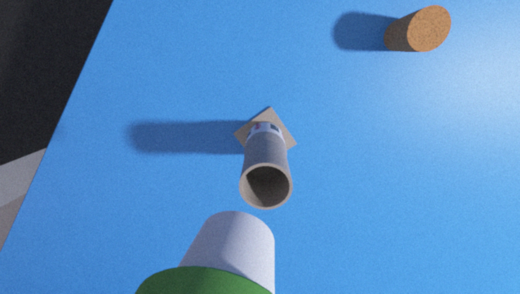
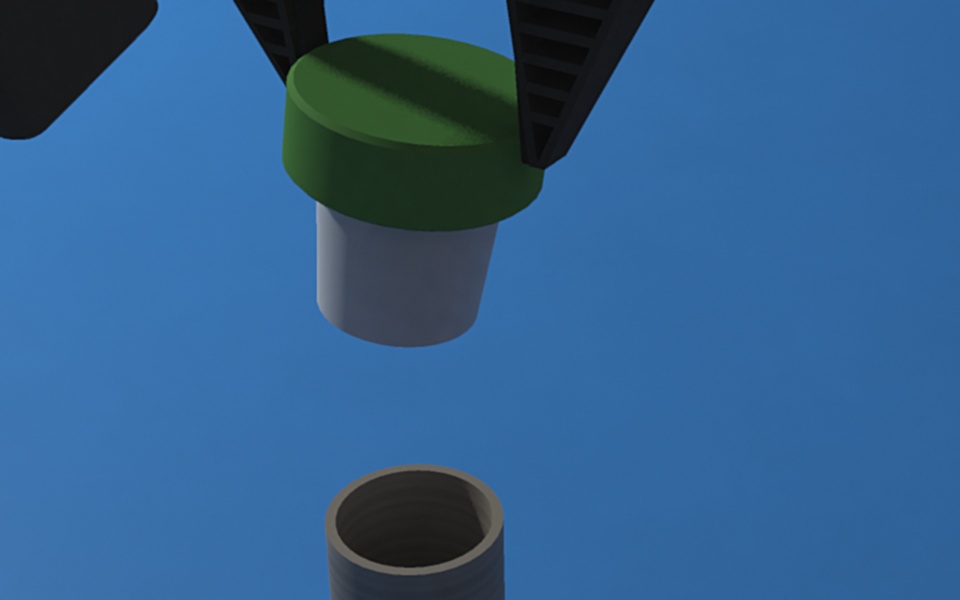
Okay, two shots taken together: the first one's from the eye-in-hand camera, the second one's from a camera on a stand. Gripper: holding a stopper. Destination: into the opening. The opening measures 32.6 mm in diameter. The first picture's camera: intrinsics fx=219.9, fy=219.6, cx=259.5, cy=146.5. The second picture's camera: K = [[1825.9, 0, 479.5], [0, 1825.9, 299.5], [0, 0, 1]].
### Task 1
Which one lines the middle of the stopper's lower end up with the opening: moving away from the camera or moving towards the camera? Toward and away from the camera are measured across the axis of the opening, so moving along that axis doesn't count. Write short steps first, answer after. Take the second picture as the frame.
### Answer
The second picture: leading end at [397, 302], opening at [414, 517]
The first picture: leading end at [237, 239], opening at [265, 187]
Let g be the gap along the axis, d the offset away from the second picture's camera, and s the offset to the right in the second picture
s ≈ -1.1 mm
In the second picture it looks 38.4 mm out along the axis: 0.79 g + 0.61 d = 38.4
In the first picture it looks -11.3 mm across the axis (right is positive): 0.64 d - 0.77 s = -11.3
Solving: g = 63.3 mm, d = -19.0 mm
Answer: away

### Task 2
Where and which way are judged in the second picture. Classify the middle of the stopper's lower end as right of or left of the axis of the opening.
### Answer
left

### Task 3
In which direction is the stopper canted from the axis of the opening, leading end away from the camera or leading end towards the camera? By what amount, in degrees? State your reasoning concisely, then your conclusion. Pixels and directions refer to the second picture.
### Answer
If it were straight, the stopper would be seen about 59° from end-on
It's seen about 58° from end-on
Its rear end leans 59 - 58 = 1° towards the camera, so its leading end points away from the camera
Answer: away, 1 deg

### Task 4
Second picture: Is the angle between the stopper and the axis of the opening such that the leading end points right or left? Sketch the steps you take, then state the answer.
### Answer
Leading end at [397, 302]
30 mm back along its center line: [414, 154]
If it were straight, that would be at [390, 153]
The difference has a component of 24.2 px right
At about 5.84 px/mm, that's 24.2 / 5.84 = 4.1 mm
Its rear end leans asin(4.1 / 30) = 8° that way, so its leading end points left
Answer: left

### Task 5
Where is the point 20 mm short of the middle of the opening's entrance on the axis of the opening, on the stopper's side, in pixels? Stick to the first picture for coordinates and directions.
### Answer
[265, 205]

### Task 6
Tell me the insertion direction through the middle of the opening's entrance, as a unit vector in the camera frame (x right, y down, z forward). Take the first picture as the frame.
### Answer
[0.02, -0.36, 0.93]

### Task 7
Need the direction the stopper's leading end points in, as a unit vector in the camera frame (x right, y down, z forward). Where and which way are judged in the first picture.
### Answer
[0.13, -0.43, 0.89]

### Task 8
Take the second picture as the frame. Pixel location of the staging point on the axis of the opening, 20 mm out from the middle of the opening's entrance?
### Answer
[410, 438]

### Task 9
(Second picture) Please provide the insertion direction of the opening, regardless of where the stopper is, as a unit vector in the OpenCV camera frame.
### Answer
[0.02, 0.86, 0.52]

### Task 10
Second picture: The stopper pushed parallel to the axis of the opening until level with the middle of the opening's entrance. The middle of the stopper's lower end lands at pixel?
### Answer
[411, 577]

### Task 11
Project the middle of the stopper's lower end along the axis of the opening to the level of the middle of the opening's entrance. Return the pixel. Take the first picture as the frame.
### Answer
[248, 167]

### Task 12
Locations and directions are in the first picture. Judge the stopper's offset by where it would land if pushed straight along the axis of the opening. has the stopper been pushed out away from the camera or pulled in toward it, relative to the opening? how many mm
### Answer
pulled in toward the camera, 14.5 mm

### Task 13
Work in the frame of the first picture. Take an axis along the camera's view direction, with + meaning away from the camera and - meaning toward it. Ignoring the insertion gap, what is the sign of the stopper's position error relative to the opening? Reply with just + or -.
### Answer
-
